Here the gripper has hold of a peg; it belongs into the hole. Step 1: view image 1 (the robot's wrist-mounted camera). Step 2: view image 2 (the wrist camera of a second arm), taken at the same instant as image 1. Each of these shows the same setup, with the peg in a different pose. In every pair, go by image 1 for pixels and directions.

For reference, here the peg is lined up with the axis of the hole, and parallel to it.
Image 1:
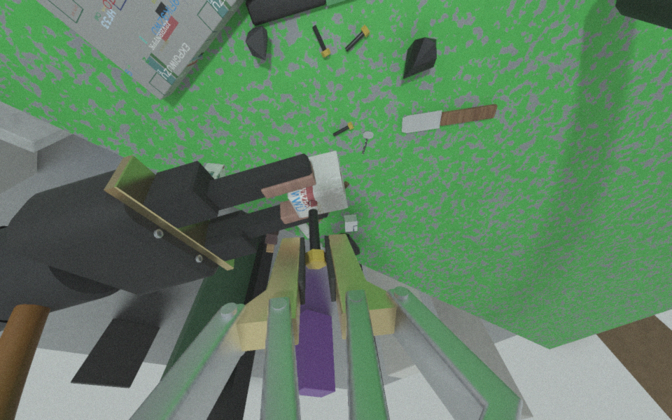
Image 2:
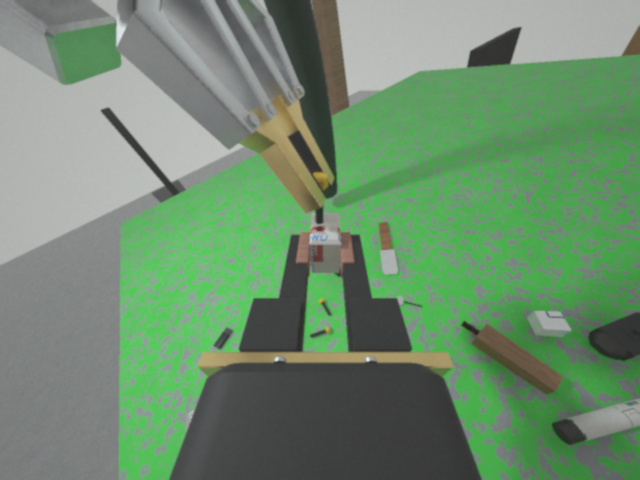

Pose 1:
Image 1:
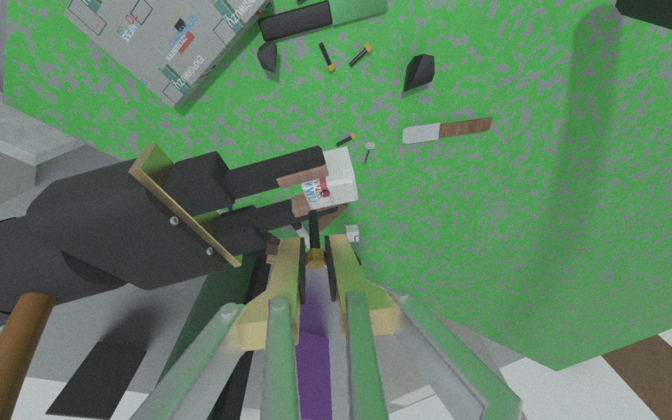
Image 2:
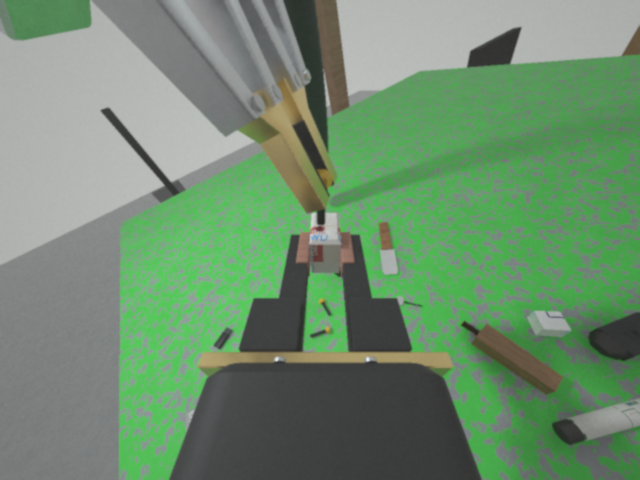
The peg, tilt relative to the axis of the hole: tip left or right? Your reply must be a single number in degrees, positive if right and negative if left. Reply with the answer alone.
0
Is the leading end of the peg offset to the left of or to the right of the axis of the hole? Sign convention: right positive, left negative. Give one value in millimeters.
-8.2
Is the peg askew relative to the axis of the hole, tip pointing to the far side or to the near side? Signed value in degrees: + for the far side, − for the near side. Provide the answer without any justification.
-1
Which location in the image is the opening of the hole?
(325,193)
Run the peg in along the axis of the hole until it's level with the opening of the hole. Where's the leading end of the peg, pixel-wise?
(312,197)
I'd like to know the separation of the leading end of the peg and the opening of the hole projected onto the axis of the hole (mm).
12.2 mm

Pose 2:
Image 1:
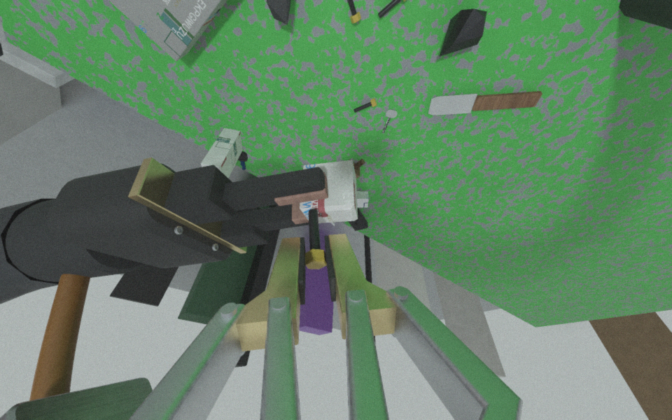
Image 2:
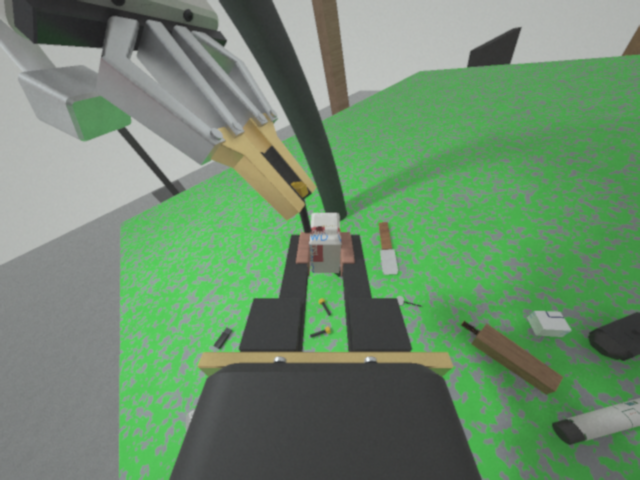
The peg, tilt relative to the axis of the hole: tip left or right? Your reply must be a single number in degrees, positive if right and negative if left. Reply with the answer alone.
-6
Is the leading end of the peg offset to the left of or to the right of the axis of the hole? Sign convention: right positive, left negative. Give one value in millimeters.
-6.0
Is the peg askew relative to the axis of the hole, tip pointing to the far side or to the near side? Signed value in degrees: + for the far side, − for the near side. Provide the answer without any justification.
11
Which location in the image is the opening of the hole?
(323,214)
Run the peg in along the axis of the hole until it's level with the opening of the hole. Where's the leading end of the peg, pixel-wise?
(313,209)
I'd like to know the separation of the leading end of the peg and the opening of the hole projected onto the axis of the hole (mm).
1.0 mm

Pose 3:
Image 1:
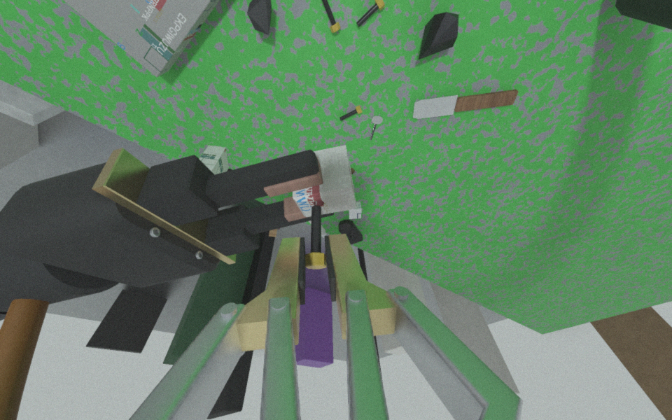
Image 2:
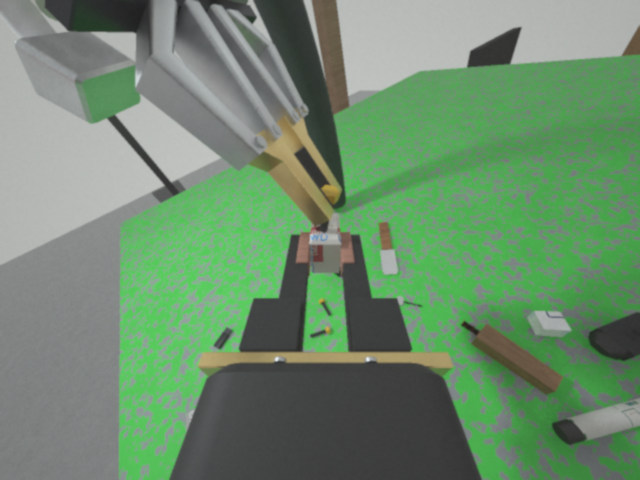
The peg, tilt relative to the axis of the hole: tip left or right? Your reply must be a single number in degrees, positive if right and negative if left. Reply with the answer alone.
3
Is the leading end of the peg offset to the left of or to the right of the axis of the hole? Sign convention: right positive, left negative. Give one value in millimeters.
-1.4
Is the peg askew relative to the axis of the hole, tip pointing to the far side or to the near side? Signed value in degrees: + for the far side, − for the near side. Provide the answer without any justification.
-8
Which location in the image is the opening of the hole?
(318,203)
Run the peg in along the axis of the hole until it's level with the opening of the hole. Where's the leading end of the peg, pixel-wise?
(316,206)
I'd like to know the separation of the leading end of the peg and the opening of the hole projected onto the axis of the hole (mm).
0.5 mm
